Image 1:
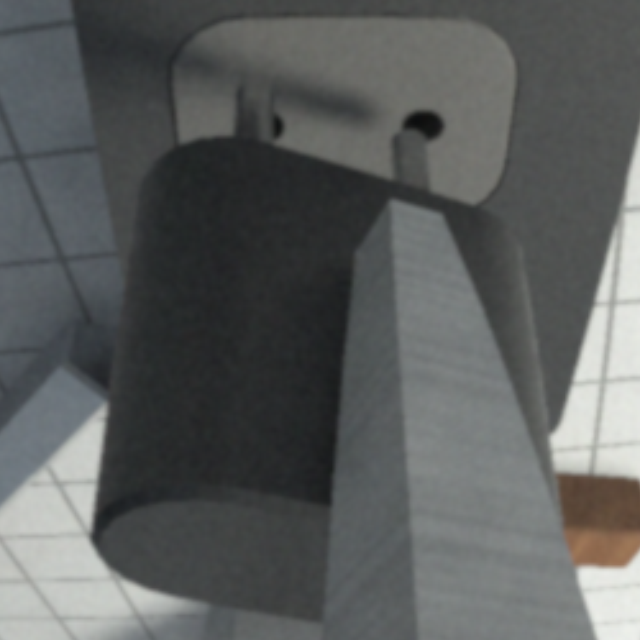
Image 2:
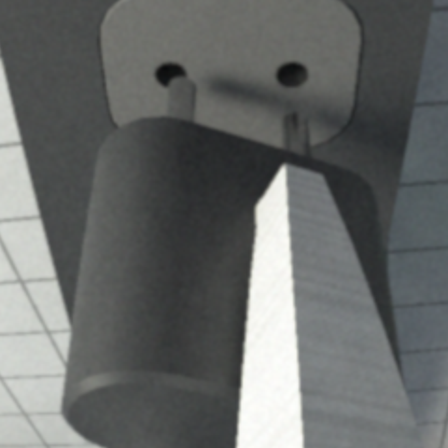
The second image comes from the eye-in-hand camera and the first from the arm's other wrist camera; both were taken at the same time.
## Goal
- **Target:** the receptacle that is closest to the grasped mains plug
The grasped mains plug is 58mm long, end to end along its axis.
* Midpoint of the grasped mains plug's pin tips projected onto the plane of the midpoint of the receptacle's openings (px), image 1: [332, 102]
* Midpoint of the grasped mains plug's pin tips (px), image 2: [239, 103]
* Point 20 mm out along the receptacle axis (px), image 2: [231, 162]
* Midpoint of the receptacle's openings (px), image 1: [343, 126]
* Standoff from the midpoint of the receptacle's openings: 2.7 mm
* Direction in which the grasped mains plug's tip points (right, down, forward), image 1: [0.00, -0.76, 0.65]
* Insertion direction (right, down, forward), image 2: [0.00, -0.76, 0.65]
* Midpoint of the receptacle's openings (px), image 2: [231, 74]
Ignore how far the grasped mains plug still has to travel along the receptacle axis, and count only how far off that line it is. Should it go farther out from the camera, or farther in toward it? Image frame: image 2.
Farther in toward the camera, 3.6 mm.
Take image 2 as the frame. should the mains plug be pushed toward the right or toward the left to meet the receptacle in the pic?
toward the left
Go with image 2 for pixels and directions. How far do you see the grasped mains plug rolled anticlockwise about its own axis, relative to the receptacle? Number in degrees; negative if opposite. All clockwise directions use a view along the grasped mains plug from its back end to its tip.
-22
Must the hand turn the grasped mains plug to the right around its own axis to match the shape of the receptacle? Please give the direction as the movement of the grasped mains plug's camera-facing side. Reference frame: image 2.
No
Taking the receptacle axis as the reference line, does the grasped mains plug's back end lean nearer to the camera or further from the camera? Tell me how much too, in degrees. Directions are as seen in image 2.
0°
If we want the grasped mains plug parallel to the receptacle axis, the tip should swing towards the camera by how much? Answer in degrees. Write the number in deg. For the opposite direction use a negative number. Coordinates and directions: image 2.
0
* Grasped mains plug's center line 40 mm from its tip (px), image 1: [336, 402]
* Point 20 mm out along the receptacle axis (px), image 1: [345, 248]
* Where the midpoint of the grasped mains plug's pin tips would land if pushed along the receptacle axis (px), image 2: [239, 92]
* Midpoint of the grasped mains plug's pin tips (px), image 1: [332, 117]
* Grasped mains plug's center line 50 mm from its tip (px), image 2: [241, 380]
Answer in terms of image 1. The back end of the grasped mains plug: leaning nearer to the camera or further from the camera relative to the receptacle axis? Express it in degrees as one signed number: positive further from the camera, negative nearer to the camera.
0
